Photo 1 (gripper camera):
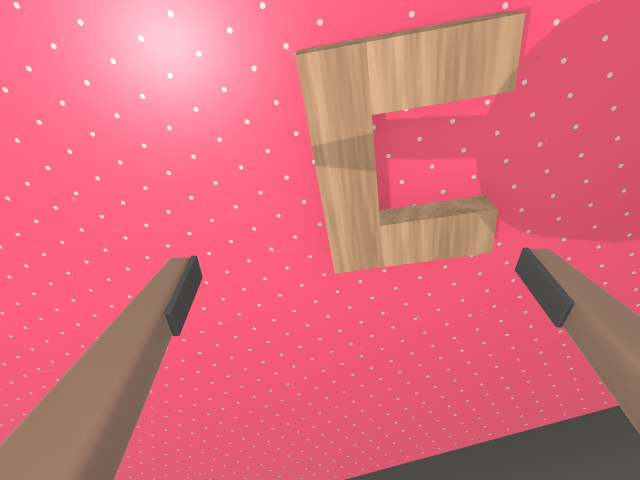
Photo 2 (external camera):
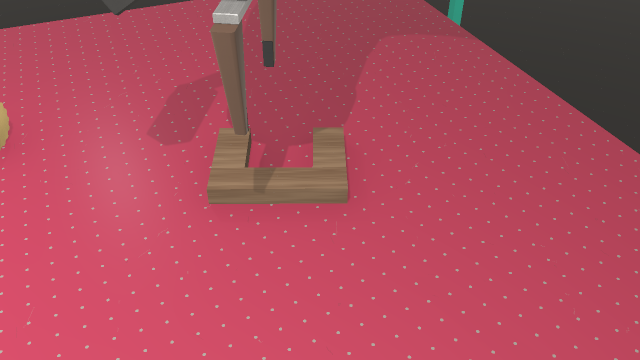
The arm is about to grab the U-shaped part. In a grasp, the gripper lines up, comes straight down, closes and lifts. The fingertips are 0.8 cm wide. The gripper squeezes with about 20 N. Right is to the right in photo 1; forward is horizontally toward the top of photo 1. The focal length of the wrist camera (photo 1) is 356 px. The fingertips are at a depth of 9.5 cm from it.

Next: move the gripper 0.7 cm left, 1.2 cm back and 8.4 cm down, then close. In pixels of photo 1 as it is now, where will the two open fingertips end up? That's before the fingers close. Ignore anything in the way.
[235, 176] and [412, 171]

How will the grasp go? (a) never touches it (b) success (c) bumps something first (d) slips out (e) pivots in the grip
b

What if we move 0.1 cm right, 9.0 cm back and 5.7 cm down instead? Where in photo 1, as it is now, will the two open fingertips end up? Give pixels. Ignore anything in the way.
[262, 329] and [418, 326]

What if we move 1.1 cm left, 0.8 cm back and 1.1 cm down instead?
[178, 266] and [456, 259]
